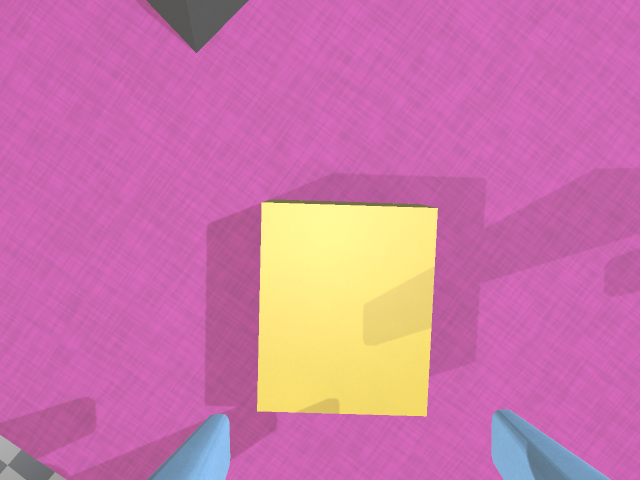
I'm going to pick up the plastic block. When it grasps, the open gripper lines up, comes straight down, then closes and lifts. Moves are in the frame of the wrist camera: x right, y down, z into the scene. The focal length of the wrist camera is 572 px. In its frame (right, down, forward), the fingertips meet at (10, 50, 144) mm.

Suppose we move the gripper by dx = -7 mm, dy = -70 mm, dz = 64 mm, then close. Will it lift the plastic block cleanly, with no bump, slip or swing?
No

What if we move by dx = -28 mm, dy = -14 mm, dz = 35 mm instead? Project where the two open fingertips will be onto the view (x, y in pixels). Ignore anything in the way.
(158, 356) and (369, 353)

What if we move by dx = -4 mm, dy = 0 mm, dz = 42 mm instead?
(236, 394) and (439, 391)

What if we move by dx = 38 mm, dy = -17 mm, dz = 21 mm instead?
(373, 355) and (601, 352)

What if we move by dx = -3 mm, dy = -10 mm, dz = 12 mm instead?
(227, 388) and (468, 384)

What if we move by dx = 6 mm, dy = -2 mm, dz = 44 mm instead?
(267, 386) and (468, 383)

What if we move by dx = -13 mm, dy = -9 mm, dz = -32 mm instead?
(138, 449) and (475, 444)

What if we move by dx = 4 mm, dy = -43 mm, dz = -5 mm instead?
(241, 270) and (513, 266)
